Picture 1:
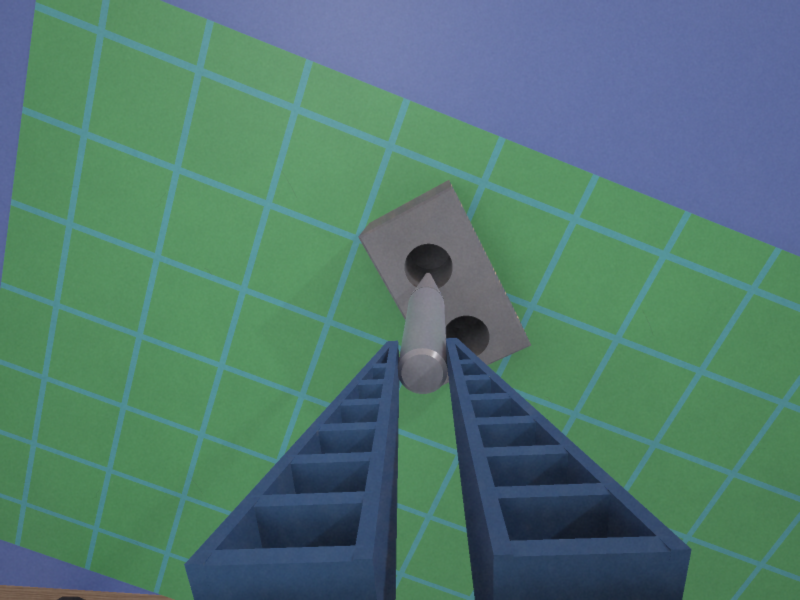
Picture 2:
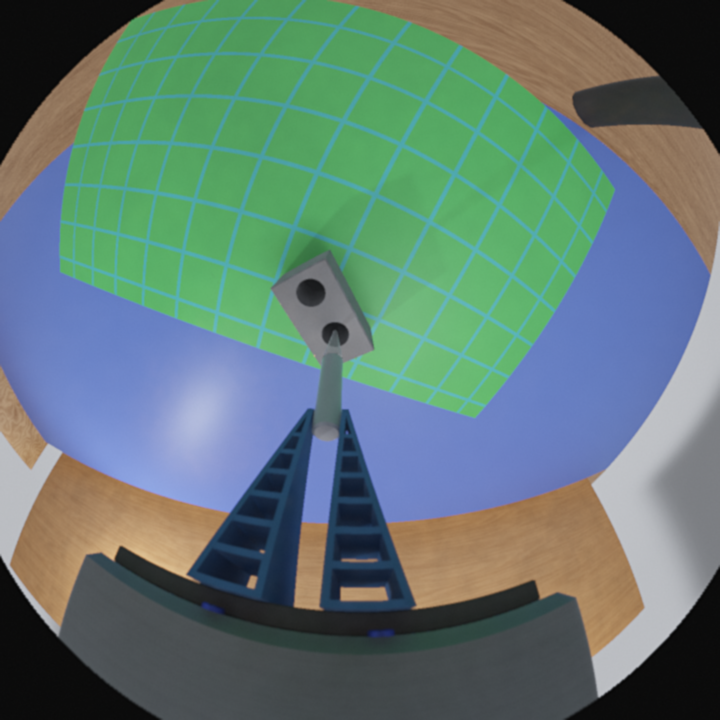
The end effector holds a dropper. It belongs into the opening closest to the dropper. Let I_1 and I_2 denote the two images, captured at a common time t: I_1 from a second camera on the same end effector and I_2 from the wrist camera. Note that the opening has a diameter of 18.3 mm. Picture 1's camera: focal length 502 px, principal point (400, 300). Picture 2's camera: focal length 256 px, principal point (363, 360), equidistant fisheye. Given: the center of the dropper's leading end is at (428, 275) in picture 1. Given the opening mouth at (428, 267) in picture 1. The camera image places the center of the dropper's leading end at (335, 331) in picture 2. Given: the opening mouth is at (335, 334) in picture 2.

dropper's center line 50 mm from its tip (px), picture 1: (425, 320)
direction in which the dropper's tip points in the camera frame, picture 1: [0.07, -0.30, 0.95]
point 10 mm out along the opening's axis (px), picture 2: (334, 342)
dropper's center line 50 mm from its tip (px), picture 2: (330, 379)
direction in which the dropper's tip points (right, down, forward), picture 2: [-0.05, -0.54, 0.84]
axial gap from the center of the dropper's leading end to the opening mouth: 1.5 mm
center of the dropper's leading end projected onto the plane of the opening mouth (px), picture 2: (335, 330)
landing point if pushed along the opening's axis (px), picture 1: (428, 274)

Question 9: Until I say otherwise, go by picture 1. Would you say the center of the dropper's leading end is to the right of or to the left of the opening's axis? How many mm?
left, 0.1 mm

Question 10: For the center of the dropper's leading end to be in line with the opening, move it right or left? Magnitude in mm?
right, 0.1 mm

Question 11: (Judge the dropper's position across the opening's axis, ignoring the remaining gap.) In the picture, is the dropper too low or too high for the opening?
It's too low in the picture.

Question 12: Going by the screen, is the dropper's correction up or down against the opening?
The correction is up on the screen.
